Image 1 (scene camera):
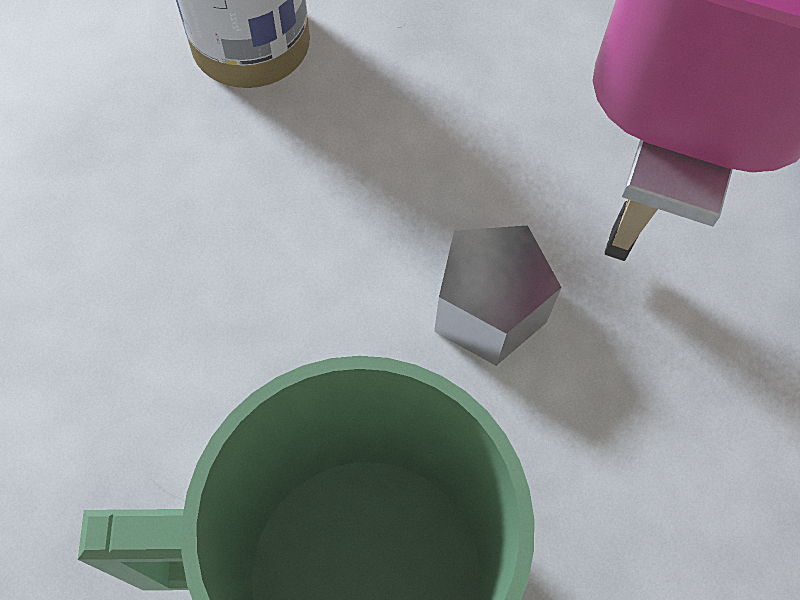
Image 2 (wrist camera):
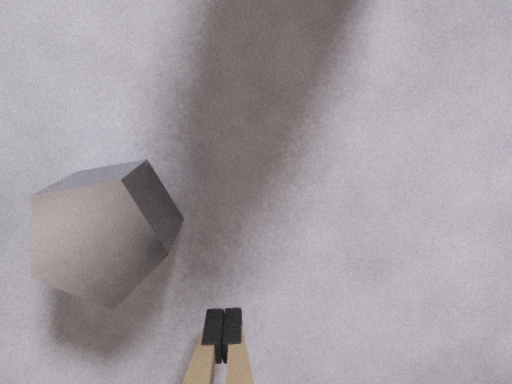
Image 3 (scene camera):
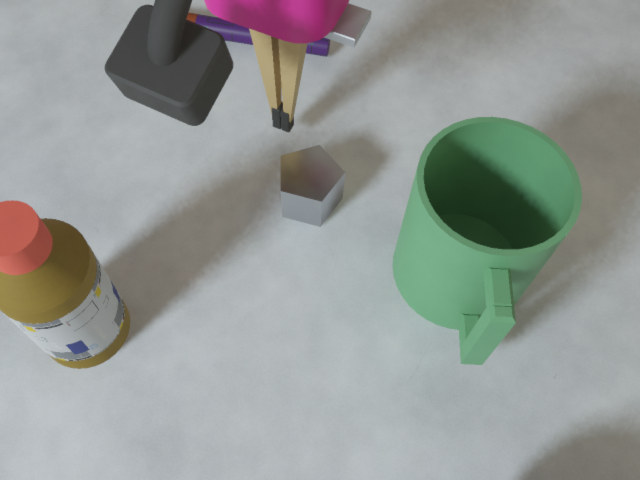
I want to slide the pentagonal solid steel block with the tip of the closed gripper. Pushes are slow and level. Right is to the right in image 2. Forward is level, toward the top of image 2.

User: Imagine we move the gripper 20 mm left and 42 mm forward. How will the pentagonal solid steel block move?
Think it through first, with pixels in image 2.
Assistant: The push goes from (224, 317) to (162, 210).
In image 2, it goes mostly up.
The center of mass is at (110, 226).
The push's line passes right of the center of mass.
Pushing up, right of the center of mass, turns it counterclockwise.
Answer: It slides, and turns counterclockwise by about 30° (seen from above).

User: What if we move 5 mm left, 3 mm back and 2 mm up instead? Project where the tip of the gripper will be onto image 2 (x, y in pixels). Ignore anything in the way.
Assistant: (210, 327)

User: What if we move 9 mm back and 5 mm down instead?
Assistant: (226, 330)

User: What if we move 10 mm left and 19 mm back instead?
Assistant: (198, 362)

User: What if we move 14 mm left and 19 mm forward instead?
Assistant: (183, 270)
